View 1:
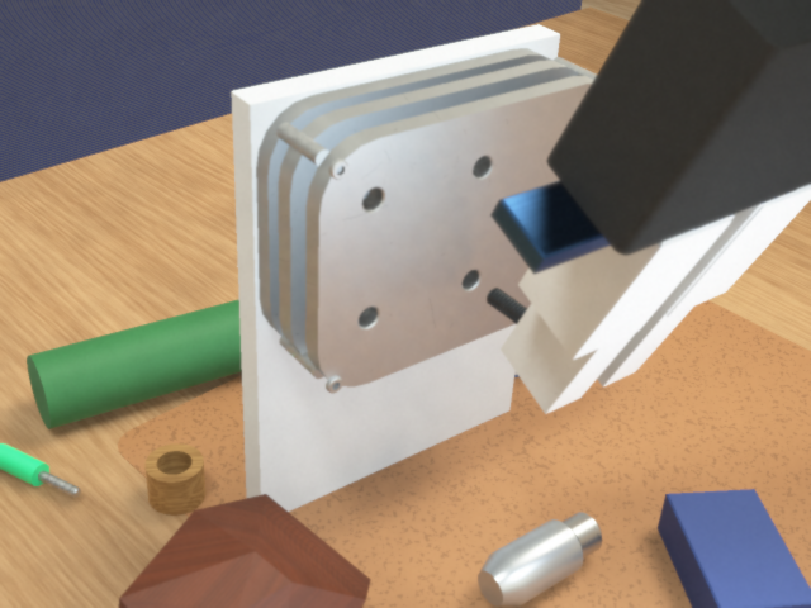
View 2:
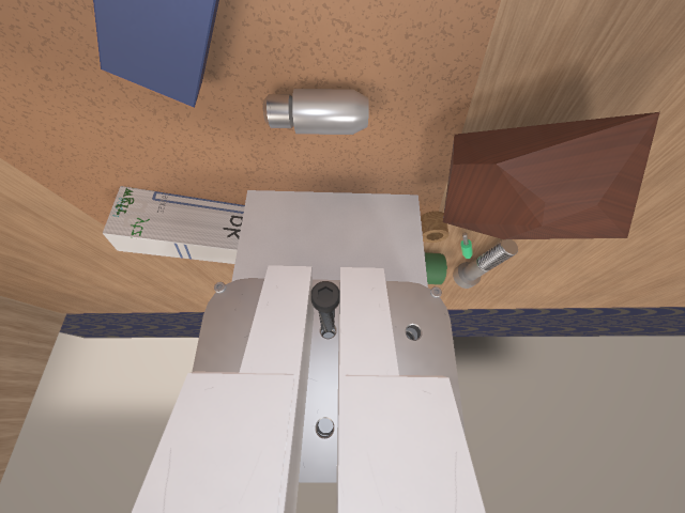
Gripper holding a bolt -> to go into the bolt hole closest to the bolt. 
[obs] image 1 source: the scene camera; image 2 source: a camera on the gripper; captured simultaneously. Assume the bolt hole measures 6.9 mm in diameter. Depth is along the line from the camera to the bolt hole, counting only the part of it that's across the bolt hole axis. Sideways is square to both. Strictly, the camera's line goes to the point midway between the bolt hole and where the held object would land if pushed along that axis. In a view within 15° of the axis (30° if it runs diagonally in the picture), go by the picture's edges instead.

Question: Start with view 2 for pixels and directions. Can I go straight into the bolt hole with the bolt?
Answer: Yes. It's lined up and straight, so slide it straight in.
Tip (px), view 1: (493, 295)
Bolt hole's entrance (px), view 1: (471, 280)
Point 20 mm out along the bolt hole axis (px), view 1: (513, 310)
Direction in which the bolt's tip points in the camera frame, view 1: [-0.60, -0.47, 0.65]
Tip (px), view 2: (327, 325)
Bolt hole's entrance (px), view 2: (328, 330)
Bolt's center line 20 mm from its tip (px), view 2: (326, 313)
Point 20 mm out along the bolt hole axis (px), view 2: (327, 319)
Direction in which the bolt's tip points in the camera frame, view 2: [-0.03, 0.42, 0.91]
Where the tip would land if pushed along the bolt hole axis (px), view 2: (328, 330)
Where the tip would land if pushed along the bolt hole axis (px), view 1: (471, 280)
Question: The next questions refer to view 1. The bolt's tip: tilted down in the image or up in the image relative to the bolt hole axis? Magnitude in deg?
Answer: Down, 0.1 deg
